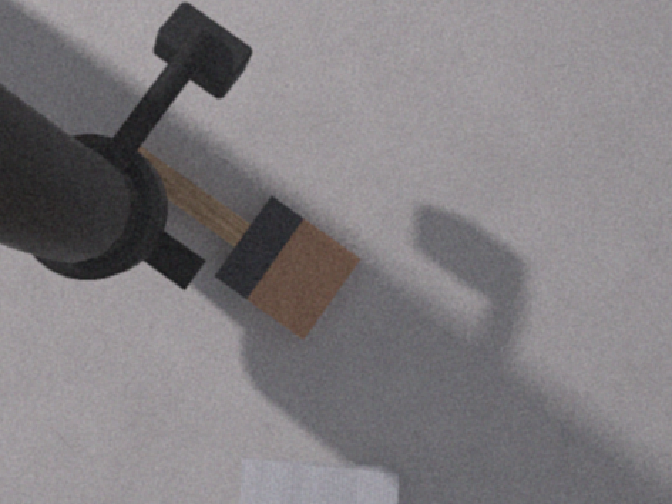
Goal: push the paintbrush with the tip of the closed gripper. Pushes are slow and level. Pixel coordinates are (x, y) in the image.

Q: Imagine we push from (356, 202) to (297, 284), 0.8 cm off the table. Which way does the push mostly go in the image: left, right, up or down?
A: down

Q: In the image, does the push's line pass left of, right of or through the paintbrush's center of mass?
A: Right of it

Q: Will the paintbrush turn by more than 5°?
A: Yes.
